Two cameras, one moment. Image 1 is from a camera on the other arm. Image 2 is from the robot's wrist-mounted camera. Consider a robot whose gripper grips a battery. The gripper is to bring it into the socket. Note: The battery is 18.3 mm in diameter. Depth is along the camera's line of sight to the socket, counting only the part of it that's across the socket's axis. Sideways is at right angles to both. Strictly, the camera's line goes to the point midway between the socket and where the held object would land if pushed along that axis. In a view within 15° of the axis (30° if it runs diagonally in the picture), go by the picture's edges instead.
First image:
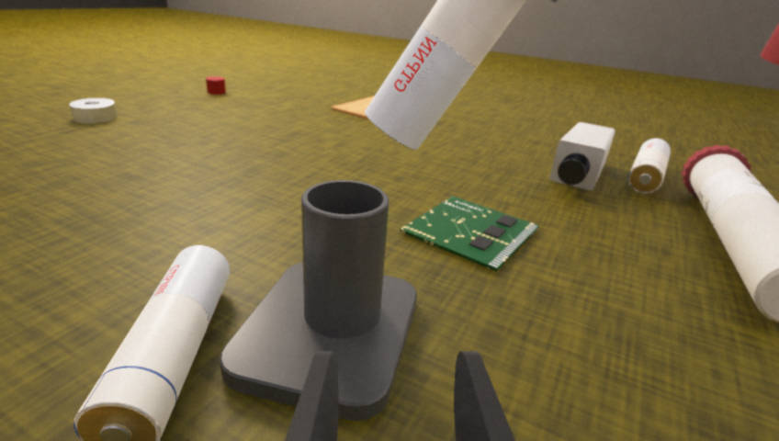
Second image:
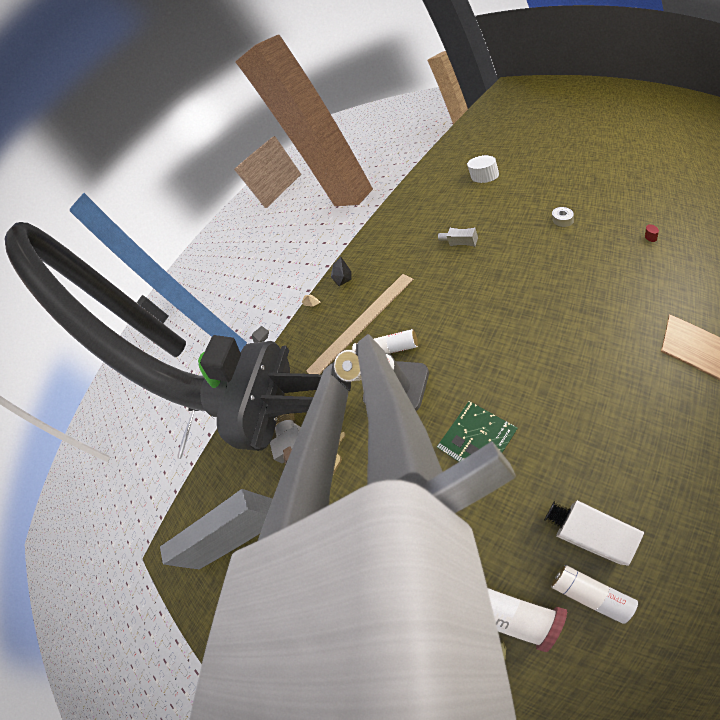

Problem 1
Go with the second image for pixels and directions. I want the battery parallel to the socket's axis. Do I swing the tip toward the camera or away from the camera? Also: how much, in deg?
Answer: toward, 28°
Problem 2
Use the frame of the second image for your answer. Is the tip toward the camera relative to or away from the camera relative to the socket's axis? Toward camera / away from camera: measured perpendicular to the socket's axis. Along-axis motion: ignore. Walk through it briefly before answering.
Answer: The second image: tip at [382, 365], socket at [380, 365]
The first image: tip at [390, 130], socket at [345, 196]
Let g be the gap along the axis, d the offset away from the second image's camera, and s the offset to the right in the second image
s ≈ 1.6 mm
In the second image it looks -1.5 mm out along the axis: 0.63 g + 0.77 d = -1.5
In the first image it looks 19.1 mm out along the axis: 0.9 g - 0.23 d + 0.36 s = 19.1
Solving: g = 16.6 mm, d = -15.5 mm
=> toward
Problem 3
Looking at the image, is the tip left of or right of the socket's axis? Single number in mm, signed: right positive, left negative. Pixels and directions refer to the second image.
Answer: 1.6
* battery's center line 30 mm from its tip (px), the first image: [455, 37]
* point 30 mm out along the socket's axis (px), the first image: [348, 87]
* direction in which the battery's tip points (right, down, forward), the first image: [-0.57, 0.76, 0.33]
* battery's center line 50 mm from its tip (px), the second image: [357, 365]
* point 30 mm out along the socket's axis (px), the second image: [364, 345]
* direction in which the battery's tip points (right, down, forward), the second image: [0.36, 0.01, 0.93]
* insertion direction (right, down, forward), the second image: [0.43, 0.51, 0.74]
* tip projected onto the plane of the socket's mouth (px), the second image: [390, 375]
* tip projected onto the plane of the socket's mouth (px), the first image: [387, 184]
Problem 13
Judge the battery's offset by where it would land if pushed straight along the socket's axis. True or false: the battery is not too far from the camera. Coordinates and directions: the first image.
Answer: False
